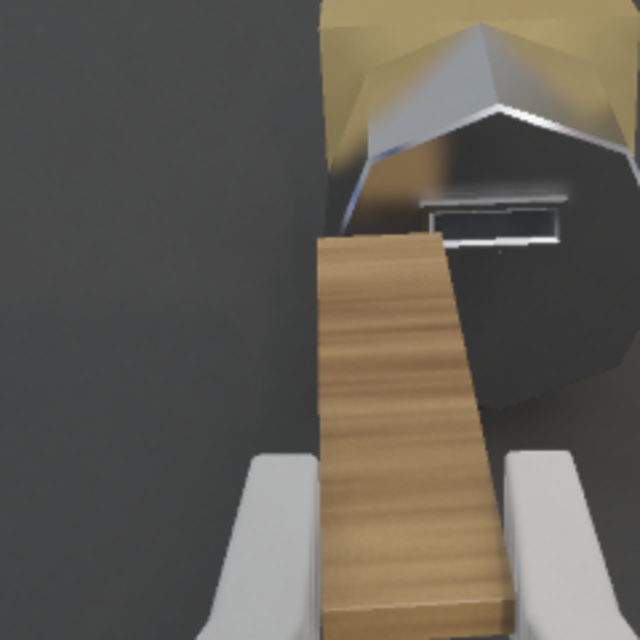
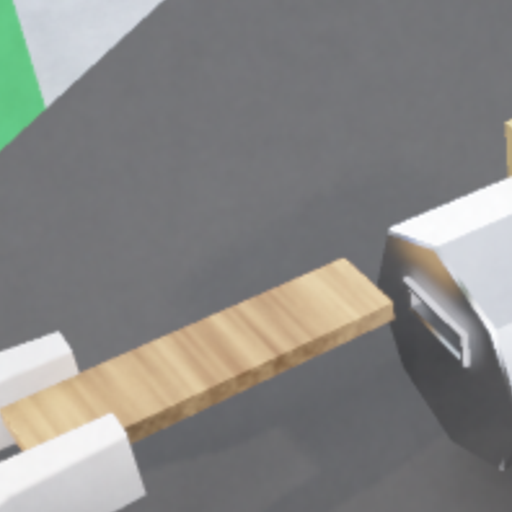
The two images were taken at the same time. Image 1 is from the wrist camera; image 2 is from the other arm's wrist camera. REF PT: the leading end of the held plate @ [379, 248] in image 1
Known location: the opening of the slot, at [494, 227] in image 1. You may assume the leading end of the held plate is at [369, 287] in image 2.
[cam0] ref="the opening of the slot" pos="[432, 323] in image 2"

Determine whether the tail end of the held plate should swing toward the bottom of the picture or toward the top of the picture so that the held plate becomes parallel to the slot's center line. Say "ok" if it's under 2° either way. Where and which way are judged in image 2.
ok
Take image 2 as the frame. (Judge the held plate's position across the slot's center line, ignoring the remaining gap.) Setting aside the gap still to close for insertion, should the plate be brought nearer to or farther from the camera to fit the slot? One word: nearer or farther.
nearer
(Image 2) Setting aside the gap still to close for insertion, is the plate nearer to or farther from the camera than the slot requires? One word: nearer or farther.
farther
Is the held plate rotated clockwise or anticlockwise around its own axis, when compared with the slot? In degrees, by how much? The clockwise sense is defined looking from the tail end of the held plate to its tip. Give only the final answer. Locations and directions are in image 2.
clockwise, 1°
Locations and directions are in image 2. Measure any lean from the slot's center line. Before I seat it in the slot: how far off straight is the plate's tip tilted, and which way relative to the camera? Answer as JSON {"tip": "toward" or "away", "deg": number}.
{"tip": "away", "deg": 3}
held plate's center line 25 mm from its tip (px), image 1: [387, 323]
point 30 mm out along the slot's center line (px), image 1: [510, 319]
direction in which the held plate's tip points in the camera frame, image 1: [-0.06, -0.37, 0.93]
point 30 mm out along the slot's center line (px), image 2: [323, 374]
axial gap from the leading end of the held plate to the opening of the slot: 5.6 mm
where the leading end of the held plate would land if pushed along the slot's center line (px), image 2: [388, 279]
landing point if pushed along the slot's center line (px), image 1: [379, 232]
